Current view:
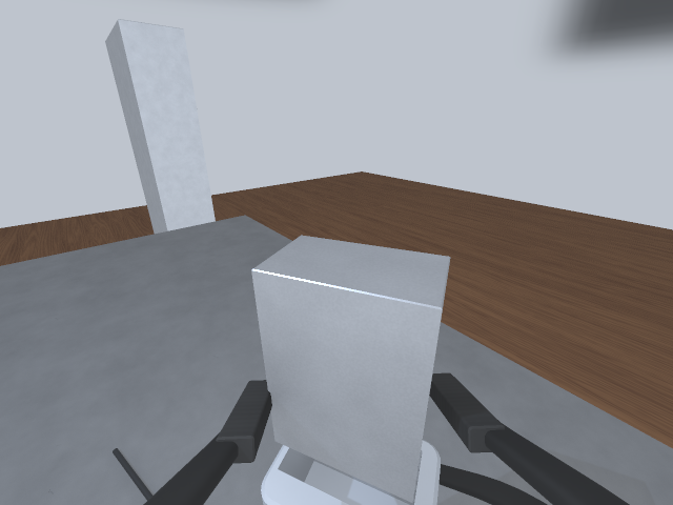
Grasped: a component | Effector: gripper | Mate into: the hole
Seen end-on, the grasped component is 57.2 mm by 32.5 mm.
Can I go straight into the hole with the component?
Yes. It's lined up and straight, so guide it straight in.
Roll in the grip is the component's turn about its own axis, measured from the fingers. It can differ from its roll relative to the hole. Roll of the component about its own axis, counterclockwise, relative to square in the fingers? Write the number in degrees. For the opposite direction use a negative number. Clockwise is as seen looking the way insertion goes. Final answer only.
-25
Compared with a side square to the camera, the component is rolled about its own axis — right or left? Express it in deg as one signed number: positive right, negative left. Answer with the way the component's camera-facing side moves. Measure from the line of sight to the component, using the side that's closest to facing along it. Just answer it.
-19
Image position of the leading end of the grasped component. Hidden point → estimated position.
x=351, y=432
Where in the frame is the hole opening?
x=351, y=459
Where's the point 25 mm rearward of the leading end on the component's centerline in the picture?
x=352, y=390
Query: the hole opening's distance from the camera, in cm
16.9 cm
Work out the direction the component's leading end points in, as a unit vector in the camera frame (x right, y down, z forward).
[0.02, 0.92, 0.40]
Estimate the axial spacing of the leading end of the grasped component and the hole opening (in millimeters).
18 mm
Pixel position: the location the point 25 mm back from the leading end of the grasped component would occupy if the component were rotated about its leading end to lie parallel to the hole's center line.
x=352, y=391
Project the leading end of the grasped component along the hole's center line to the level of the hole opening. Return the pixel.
x=350, y=459
